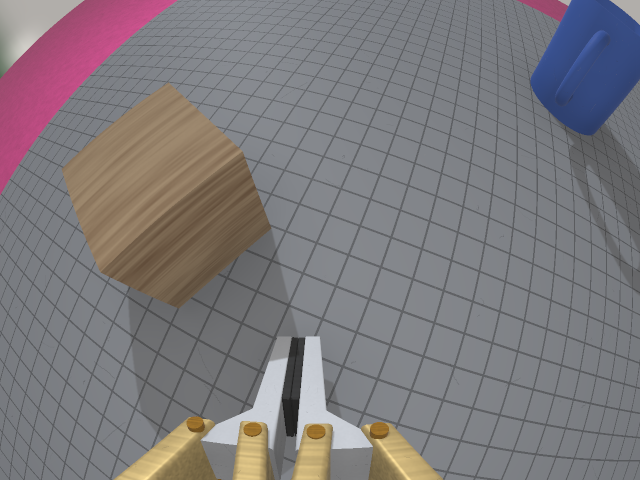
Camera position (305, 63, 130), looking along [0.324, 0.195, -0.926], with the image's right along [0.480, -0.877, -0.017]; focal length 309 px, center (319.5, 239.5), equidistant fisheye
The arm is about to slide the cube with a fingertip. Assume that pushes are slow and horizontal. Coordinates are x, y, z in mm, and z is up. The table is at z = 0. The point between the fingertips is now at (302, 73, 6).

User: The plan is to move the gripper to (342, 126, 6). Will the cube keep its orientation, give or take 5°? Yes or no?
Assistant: No
